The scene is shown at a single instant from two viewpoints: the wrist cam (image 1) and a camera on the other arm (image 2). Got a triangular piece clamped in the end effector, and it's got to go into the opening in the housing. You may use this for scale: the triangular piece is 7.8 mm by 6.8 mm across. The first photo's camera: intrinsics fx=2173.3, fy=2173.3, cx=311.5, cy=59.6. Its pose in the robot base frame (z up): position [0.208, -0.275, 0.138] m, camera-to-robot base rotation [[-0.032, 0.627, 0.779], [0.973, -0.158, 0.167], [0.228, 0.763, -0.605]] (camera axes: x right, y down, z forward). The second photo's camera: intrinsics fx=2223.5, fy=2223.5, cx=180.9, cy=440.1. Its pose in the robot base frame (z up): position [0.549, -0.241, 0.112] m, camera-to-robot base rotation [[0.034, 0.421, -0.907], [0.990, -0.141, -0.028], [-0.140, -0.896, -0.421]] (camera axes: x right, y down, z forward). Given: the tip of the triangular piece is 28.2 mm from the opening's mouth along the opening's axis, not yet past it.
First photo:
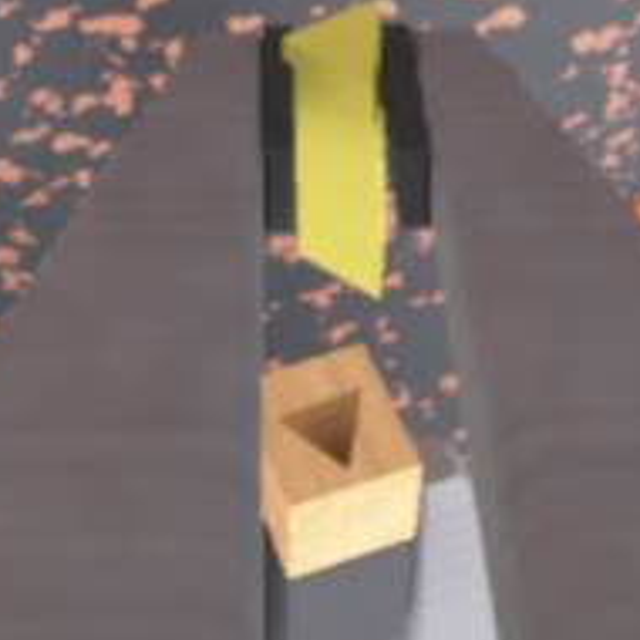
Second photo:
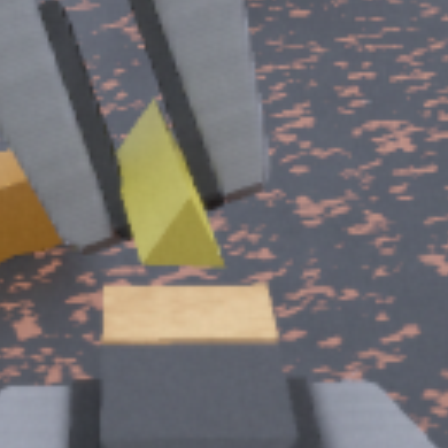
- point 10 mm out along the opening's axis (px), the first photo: [330, 362]
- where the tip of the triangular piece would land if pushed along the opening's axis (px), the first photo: [344, 441]
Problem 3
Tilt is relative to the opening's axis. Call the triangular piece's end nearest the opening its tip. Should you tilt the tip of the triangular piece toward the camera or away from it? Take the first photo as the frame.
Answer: toward
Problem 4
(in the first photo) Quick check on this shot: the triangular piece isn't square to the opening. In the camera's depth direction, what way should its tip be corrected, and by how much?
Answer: Toward the camera, 6°
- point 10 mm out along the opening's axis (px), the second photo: [182, 331]
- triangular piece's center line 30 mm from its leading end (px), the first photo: [344, 40]
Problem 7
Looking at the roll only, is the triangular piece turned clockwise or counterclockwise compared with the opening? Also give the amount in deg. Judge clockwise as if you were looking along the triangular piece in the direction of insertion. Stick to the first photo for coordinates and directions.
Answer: counterclockwise, 5°
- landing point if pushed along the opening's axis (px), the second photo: [195, 343]
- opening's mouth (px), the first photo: [327, 423]
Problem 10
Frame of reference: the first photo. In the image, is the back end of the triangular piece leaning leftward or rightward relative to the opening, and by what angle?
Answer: Leftward, 3°
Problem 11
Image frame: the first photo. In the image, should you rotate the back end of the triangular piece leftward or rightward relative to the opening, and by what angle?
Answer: Rightward, 3°
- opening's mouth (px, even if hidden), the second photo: [185, 371]
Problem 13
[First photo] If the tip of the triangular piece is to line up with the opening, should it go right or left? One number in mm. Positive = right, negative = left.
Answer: -1.7
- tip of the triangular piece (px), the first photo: [355, 256]
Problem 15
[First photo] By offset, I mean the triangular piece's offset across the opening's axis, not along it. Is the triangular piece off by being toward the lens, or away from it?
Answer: Toward the lens, 1.9 mm.
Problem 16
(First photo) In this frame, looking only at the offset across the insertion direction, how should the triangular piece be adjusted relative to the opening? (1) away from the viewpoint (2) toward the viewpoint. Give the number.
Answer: 1
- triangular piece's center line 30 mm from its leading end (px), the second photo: [150, 139]
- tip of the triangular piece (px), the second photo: [185, 242]
